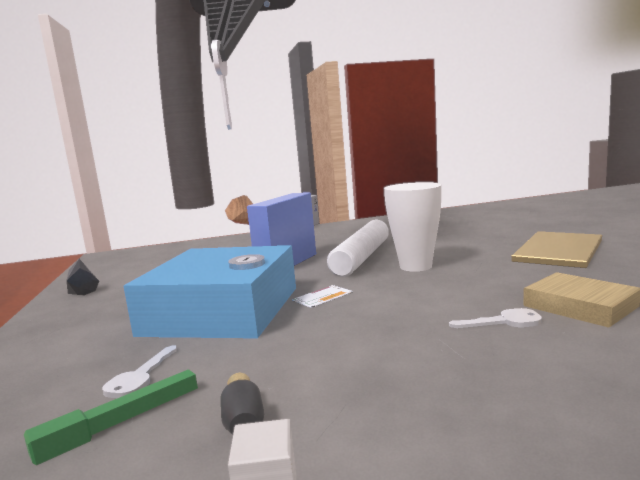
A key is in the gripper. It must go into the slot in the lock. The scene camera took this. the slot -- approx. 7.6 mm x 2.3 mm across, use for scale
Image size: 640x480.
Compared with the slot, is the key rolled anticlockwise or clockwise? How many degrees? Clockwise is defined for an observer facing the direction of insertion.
Hard to tell from this view: somewhere between 14 degrees clockwise and 25 degrees anticlockwise. I'd look again from closer, or from another side.
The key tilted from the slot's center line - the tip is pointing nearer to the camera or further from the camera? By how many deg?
Further, 1 degree
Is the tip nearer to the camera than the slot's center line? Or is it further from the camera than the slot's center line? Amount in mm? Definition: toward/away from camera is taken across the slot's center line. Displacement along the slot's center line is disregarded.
Unclear from this view: somewhere between 5.0 mm nearer and 7.0 mm further. I'd look again from closer, or from another side.
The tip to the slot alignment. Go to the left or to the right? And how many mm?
0.0 mm
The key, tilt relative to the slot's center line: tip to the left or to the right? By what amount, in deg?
Right, 1 degree
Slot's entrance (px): (246, 259)
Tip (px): (230, 129)
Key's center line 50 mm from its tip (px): (217, 41)
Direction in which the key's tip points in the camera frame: [0.10, 0.96, 0.25]
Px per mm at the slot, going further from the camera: 0.4
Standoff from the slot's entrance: 81.7 mm
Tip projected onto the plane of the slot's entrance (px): (246, 259)
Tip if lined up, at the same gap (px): (230, 129)
